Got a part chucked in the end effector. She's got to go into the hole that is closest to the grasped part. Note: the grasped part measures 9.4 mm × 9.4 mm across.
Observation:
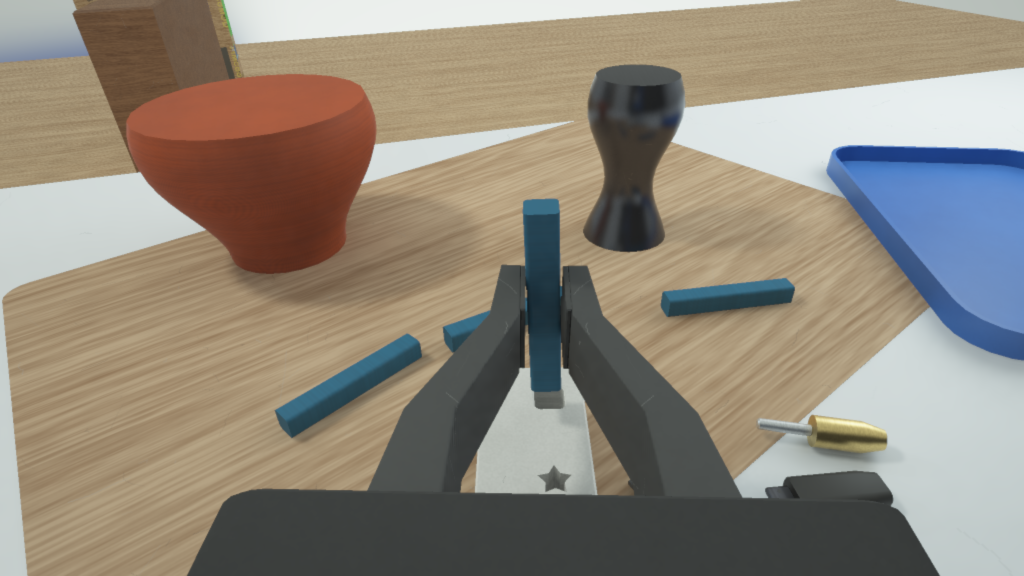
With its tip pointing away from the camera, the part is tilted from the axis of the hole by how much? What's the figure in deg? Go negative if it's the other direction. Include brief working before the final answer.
If it were straight, the part would be seen about 47° from end-on
It's seen about 48° from end-on
Its upper end leans 48 - 47 = 1° further from the camera, so its tip points nearer to the camera
Answer: -1
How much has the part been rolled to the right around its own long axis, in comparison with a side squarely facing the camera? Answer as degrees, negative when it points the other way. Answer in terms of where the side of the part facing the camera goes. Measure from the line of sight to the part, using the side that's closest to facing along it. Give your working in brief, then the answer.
Across its tip, its midline runs from (530,381) to (560,381)
Square to the camera, that would run from (530,381) to (560,381)
So it's rolled about 0°
Answer: 0
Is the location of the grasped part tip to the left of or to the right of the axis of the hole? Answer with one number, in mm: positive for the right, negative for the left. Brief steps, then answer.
Tip at (545,381), hole at (549,397)
Gap along the axis ≈ 12.0 mm
Pushed straight in, it lands at (545,408)
Its miss has a component of 3.6 px to the left
Scale that way ≈ 3.05 px/mm
Offset = 3.6 / 3.05 = 1.2 mm
Answer: -1.2
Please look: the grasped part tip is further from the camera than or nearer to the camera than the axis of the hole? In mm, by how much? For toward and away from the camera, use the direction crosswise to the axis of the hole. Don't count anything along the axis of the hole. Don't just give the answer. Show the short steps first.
Tip at (545,381), hole at (549,397)
Gap along the axis ≈ 12.0 mm
Pushed straight in, it lands at (545,408)
Its miss has a component of 11.9 px nearer to the camera
Scale that way ≈ 2.19 px/mm
Offset = 11.9 / 2.19 = 5.4 mm
Answer: nearer, 5.4 mm
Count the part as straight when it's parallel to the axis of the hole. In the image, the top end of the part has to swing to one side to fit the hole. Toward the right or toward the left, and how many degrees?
Toward the right, 2°
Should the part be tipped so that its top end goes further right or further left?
right
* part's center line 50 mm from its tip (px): (542,240)
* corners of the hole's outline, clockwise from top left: (533,386), (563,386), (565,407), (534,408)
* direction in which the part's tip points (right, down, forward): [0.05, 0.84, 0.54]
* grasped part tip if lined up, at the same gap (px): (549,369)
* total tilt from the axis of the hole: 2°
